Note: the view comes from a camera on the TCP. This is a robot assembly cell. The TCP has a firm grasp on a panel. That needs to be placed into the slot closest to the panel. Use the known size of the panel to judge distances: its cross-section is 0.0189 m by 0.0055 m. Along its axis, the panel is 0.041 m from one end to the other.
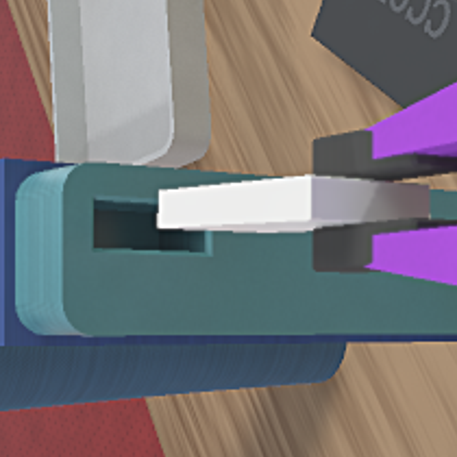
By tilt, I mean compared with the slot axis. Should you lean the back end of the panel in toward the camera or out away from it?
away
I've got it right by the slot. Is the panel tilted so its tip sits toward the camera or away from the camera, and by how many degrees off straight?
Tip away from the camera, 3.7°
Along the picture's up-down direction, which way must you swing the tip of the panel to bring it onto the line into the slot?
Downward
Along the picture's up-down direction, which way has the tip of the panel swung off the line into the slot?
Upward
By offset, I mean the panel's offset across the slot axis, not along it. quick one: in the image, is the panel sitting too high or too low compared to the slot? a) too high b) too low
a
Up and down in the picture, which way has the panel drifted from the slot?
Up
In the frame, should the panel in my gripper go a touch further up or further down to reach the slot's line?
down
